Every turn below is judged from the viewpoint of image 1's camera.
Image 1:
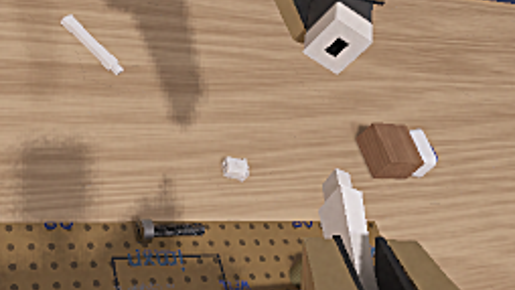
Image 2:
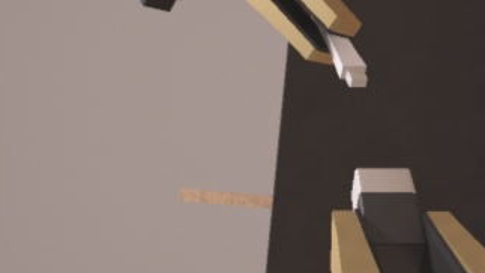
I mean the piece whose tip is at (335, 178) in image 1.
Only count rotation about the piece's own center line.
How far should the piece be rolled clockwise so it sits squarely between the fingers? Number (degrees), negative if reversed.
-26
